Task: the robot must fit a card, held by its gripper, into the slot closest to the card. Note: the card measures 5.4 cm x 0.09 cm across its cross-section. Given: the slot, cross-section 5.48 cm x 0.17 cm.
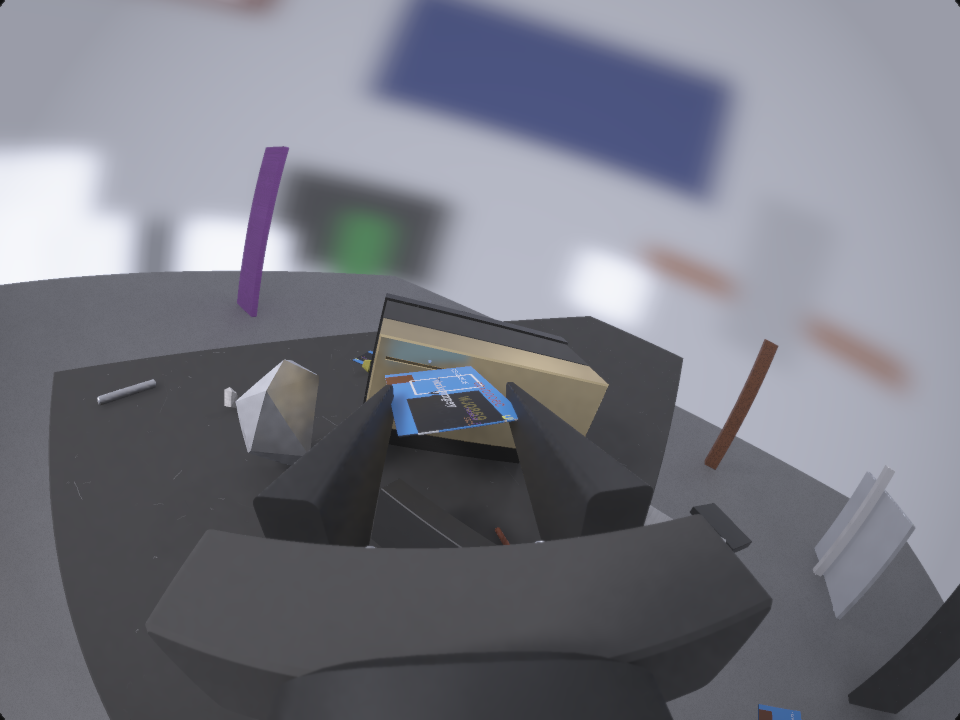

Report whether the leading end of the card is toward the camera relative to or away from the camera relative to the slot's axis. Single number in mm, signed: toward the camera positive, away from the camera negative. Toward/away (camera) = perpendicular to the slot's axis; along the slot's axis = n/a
-0.1

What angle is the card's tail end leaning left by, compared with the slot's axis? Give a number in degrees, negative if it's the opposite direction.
-7.6

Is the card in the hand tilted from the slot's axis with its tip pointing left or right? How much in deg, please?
Left, 7.6°

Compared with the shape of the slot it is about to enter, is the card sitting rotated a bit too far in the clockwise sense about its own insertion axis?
No

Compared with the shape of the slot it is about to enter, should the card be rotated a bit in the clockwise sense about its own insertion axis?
Yes

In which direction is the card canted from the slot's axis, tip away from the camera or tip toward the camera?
Away

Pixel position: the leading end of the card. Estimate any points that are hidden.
[428, 371]

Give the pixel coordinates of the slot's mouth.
[428, 366]

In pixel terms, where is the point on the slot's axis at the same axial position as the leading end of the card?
[428, 371]

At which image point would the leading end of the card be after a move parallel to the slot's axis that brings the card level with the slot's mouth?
[428, 367]

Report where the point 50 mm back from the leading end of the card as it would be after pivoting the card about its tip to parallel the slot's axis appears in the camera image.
[434, 412]
